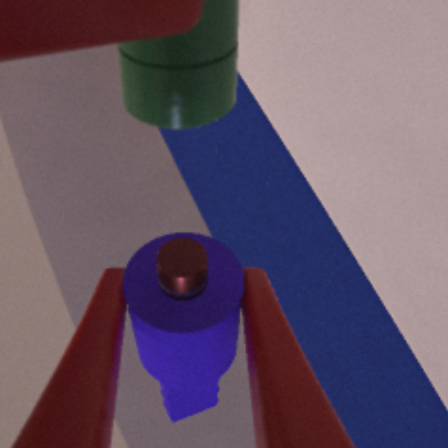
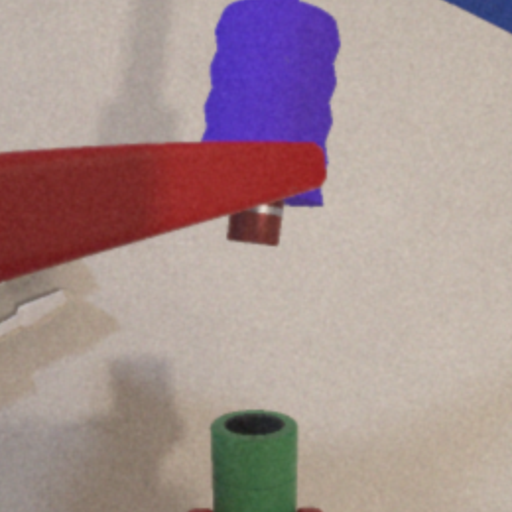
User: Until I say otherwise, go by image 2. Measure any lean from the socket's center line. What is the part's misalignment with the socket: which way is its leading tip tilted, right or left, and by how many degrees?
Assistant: Left, 8 degrees
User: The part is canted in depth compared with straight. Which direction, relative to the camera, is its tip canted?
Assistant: Toward the camera
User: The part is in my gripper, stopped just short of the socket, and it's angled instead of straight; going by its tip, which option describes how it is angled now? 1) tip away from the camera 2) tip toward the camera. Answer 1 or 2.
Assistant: 2
